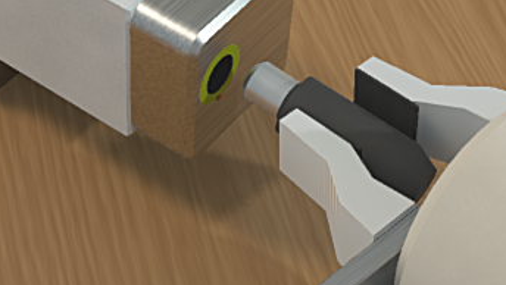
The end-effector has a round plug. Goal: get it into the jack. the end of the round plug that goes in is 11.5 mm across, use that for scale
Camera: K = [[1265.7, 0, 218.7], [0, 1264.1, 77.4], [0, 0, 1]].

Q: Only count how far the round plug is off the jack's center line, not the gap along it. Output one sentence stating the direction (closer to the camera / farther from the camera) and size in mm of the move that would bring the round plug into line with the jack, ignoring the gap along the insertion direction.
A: Move it 3 mm closer to the camera.
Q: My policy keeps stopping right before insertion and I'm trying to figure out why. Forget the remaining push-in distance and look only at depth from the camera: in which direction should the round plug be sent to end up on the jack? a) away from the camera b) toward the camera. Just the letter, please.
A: b
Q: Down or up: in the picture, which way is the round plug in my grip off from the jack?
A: up
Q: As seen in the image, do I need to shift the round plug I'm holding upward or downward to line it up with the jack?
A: downward
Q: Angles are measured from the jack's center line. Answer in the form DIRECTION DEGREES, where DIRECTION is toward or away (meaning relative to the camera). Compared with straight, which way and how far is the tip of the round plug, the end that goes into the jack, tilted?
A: toward 4.8
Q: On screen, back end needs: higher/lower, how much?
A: Higher, 3.5°
